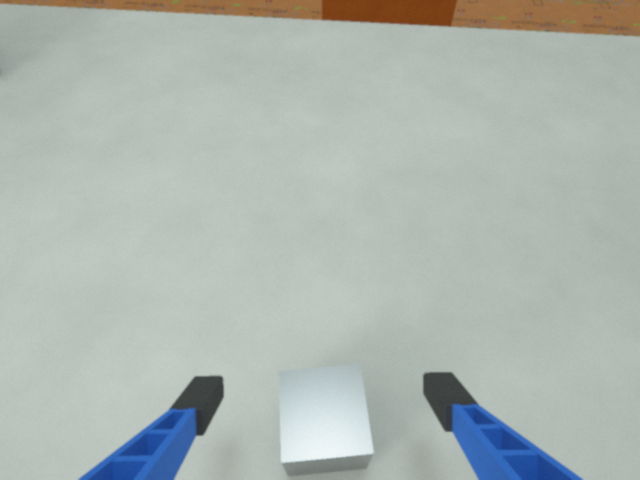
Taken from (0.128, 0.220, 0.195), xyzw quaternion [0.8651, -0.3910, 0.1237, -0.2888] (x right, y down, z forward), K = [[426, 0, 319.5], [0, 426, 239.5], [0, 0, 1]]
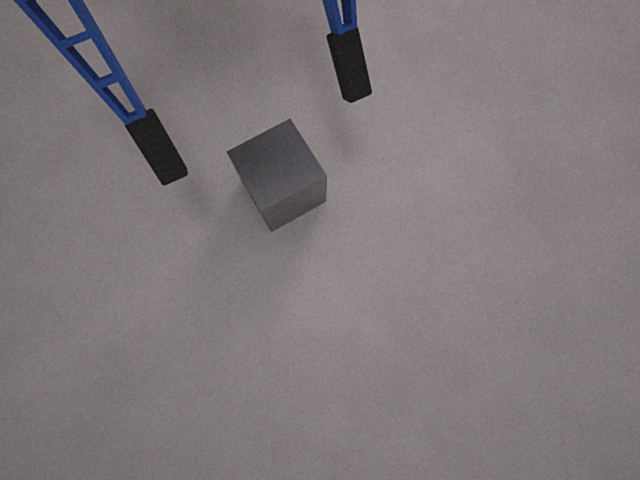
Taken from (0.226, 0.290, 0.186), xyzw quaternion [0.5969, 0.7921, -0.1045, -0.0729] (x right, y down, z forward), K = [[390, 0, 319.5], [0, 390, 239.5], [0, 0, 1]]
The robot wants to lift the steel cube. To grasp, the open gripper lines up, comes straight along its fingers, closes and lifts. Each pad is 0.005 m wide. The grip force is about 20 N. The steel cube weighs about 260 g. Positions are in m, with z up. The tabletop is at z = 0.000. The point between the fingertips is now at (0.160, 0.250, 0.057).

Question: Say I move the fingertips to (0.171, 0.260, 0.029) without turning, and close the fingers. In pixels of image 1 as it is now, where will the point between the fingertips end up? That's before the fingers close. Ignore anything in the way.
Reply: (323, 370)

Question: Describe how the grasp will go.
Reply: It's held firmly, and lifts cleanly.
